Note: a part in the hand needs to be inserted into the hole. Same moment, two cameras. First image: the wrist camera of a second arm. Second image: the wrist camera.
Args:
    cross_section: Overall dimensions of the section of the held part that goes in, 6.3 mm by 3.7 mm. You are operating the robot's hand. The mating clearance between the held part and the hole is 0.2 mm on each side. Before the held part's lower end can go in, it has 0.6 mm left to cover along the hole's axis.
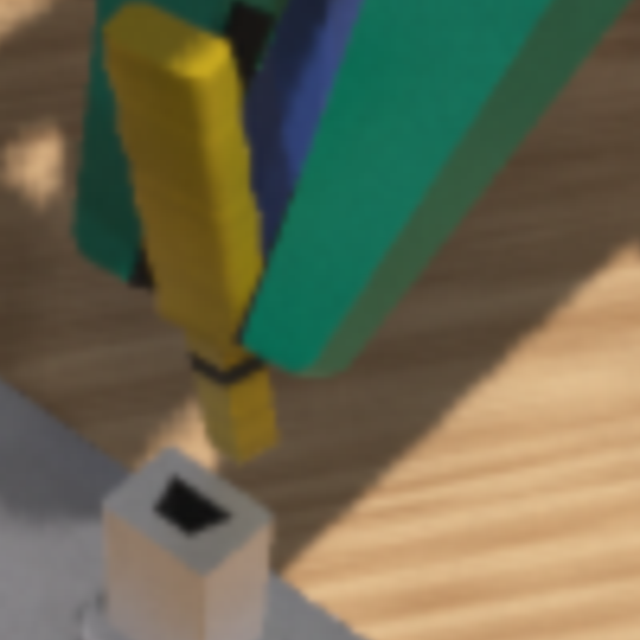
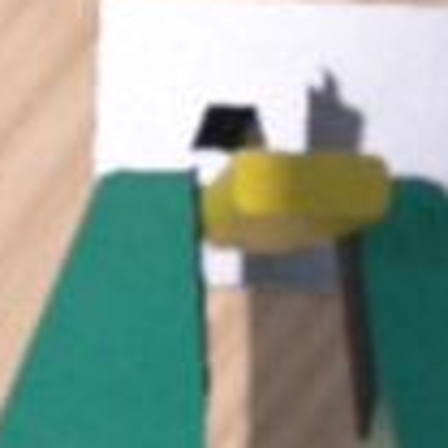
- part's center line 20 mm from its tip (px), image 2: (271, 211)
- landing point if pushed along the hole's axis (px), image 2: (244, 229)
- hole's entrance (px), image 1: (187, 509)
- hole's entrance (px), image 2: (230, 128)
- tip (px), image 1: (237, 441)
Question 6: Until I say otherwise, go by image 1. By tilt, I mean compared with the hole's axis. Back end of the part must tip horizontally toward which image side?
Right
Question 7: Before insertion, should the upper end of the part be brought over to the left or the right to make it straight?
right
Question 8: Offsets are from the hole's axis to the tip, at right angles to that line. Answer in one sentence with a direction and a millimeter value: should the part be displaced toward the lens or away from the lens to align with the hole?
It should be displaced 7 mm toward the lens.
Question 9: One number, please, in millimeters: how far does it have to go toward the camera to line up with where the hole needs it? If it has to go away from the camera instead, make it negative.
+7 mm
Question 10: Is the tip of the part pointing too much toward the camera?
No
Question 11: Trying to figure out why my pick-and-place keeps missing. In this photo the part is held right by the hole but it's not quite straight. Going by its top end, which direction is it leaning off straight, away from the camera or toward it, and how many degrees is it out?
Toward the camera, 3°
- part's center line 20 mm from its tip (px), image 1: (207, 274)
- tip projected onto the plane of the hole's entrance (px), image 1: (237, 446)
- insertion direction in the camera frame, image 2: [0.10, -0.13, 0.99]
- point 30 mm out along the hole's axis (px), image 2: (228, 137)
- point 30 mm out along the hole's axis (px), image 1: (196, 233)
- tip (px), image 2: (244, 229)
